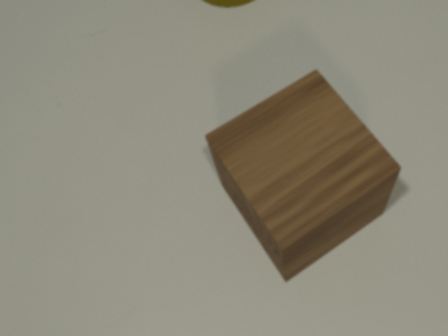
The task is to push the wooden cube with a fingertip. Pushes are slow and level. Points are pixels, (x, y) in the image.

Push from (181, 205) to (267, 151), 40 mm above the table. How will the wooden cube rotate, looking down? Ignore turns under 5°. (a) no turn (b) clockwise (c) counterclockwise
b
